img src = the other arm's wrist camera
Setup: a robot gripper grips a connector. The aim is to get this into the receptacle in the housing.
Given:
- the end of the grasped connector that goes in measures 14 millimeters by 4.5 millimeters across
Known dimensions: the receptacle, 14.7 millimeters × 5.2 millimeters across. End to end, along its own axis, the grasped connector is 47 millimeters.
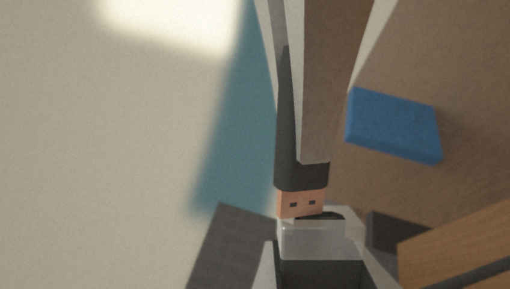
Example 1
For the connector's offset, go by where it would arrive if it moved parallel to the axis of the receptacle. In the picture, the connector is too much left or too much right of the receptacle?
Too much left
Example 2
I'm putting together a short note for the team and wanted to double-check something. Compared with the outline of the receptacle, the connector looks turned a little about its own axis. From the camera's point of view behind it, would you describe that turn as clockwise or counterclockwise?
Counterclockwise
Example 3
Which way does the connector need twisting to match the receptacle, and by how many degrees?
Clockwise, 18°
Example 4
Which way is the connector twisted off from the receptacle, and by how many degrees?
Counterclockwise, 18°
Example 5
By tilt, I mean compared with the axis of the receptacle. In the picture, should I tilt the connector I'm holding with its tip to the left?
No
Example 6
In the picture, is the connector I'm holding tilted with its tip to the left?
Yes
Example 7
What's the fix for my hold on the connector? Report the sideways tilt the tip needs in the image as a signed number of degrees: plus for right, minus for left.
2°
